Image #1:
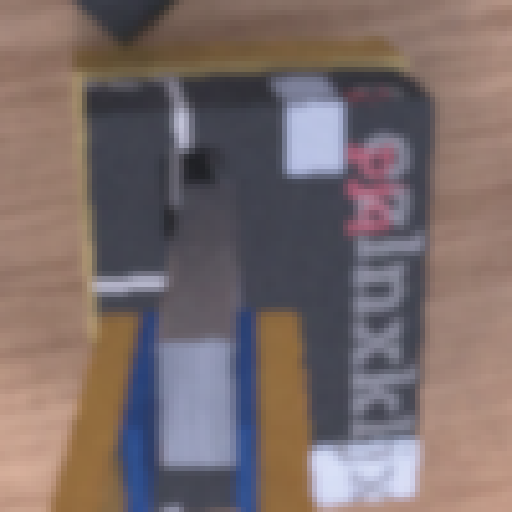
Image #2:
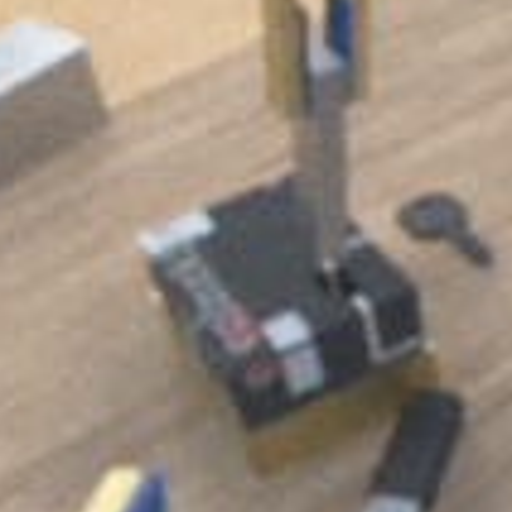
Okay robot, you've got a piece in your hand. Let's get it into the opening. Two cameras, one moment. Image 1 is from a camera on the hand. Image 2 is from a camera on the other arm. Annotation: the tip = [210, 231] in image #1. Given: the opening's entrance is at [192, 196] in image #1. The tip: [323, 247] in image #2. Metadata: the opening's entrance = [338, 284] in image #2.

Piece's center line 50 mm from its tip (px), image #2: [317, 71]
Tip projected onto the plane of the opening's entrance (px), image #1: [201, 202]
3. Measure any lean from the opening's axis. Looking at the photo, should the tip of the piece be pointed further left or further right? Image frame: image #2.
It should be pointed further right.
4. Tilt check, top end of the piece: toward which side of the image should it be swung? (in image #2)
Left
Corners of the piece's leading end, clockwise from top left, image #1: [183, 187], [235, 186], [237, 275], [187, 275]
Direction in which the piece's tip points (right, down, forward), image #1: [-0.05, -0.41, 0.91]
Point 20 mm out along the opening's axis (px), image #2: [324, 223]
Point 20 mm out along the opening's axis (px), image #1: [207, 245]
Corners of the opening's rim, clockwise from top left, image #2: [310, 276], [341, 263], [367, 291], [335, 306]
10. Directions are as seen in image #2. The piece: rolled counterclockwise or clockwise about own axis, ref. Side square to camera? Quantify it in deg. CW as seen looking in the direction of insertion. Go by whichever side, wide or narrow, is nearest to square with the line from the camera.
Unclear from this view: probably between 14 degrees counterclockwise and 48 degrees counterclockwise. A closer look or another angle would help.
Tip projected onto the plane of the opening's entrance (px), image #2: [331, 284]
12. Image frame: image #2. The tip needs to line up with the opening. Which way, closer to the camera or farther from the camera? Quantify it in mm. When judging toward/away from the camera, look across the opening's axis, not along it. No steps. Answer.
Closer, 1 mm
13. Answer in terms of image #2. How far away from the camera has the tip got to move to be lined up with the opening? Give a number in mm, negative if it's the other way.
-1
